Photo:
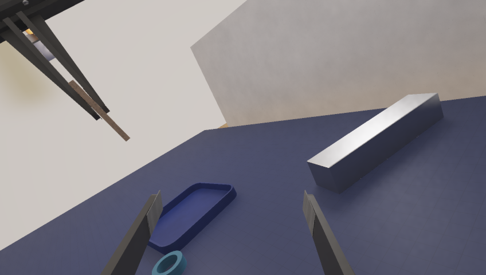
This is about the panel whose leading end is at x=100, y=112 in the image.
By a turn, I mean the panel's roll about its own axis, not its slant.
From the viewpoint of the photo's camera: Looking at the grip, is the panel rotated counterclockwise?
Yes
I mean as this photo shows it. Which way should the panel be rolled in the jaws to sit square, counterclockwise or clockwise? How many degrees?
3° clockwise
